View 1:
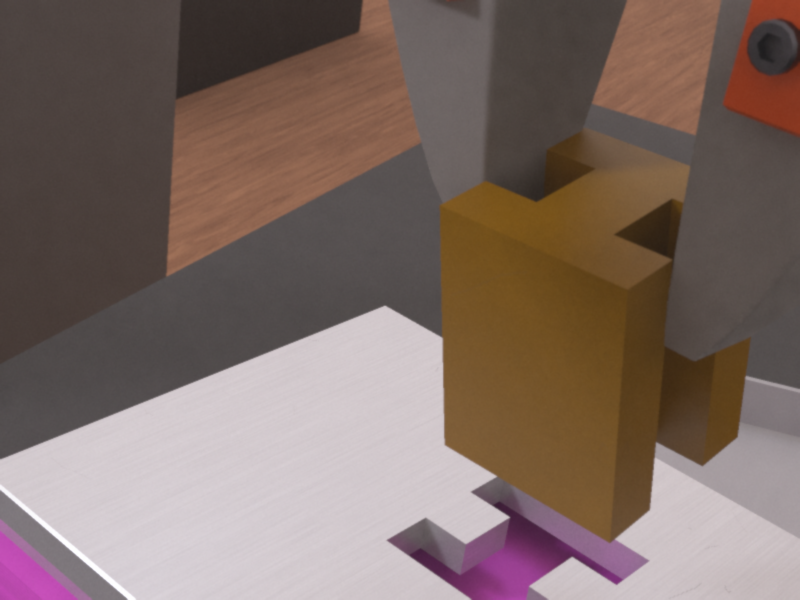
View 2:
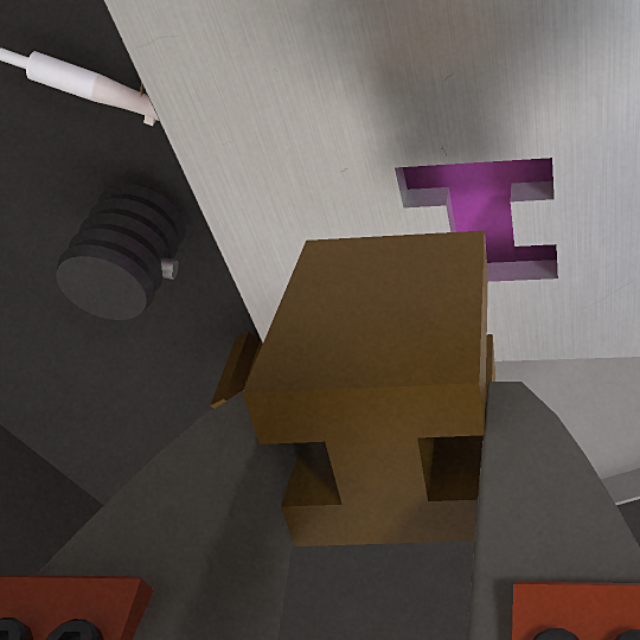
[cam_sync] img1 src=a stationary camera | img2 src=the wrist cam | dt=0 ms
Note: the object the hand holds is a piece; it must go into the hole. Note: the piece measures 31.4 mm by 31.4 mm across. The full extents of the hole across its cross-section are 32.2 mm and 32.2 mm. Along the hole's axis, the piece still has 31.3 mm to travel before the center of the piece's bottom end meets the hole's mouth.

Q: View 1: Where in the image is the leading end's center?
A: [590, 441]
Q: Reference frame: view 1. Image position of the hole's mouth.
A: [519, 550]
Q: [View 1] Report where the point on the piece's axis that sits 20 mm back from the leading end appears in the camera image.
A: [596, 332]
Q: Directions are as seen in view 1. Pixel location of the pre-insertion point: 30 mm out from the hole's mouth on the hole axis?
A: [550, 402]
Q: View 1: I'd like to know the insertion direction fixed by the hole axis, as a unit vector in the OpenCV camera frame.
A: [-0.13, 0.87, 0.47]
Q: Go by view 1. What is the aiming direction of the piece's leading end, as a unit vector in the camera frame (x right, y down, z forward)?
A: [0.03, 0.84, 0.55]
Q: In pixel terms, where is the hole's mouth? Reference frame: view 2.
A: [481, 226]
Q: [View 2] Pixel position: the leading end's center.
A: [406, 310]
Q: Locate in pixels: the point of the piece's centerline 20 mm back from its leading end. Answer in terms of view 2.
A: [394, 377]
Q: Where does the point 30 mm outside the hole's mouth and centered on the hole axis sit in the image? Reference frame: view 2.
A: [472, 323]
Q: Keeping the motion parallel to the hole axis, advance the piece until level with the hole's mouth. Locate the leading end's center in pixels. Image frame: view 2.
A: [424, 208]
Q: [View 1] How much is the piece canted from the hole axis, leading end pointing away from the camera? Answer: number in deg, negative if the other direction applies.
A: 7
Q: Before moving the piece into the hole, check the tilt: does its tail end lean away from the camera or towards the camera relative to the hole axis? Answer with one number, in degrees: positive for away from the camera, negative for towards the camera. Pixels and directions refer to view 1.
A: -7
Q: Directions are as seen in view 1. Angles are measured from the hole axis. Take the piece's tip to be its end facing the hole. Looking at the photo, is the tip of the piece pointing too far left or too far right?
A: It's pointing too far right.
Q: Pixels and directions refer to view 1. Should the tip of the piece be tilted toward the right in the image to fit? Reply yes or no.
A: no
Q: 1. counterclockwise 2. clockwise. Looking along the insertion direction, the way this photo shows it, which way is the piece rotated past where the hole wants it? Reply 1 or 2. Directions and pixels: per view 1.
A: 2
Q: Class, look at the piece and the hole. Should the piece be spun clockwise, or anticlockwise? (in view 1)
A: anticlockwise
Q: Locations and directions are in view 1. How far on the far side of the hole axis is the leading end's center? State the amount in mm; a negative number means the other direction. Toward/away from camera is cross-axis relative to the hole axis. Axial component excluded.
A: -10.6
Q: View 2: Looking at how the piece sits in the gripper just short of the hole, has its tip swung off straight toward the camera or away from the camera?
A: Its tip has swung 10° away from the camera.
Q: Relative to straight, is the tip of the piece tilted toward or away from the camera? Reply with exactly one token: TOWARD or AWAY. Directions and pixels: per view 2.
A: AWAY
